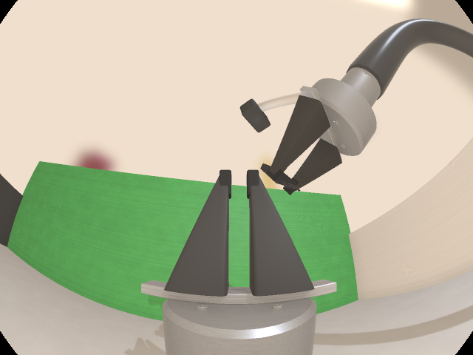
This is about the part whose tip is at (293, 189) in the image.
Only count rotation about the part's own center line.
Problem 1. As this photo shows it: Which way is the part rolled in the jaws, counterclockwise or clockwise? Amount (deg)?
Counterclockwise, 18°

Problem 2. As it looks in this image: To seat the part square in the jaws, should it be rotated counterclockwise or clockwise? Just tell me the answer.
Clockwise

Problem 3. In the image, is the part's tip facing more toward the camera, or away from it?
Toward
